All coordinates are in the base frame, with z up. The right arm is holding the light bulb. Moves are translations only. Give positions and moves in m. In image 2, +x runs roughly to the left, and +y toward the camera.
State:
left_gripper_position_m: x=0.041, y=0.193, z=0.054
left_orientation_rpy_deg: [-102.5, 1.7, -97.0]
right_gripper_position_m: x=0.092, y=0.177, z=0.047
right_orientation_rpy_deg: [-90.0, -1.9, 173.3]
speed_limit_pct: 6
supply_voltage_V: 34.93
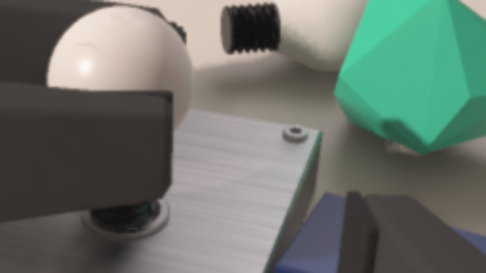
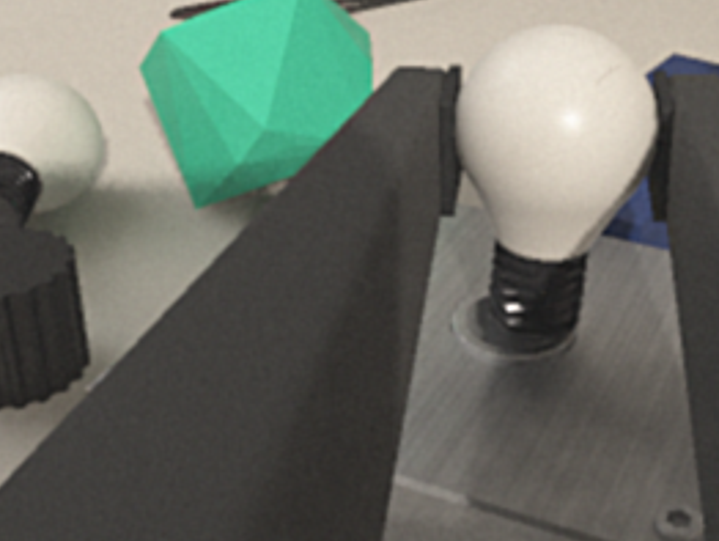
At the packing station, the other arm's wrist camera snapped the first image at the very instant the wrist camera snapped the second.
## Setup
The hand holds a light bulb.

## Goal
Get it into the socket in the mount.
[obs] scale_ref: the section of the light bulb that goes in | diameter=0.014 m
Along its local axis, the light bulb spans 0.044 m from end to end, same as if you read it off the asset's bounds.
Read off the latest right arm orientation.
[-90.0, -1.9, 173.3]
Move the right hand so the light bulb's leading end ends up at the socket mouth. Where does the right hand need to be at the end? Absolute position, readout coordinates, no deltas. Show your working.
Now at x=0.092, y=0.177, z=0.047
Move by x=0.003, y=-0.001, z=-0.001
x: 0.092 + 0.003 = 0.095
y: 0.177 - 0.001 = 0.176
z: 0.047 - 0.001 = 0.046
Answer: x=0.095, y=0.176, z=0.046
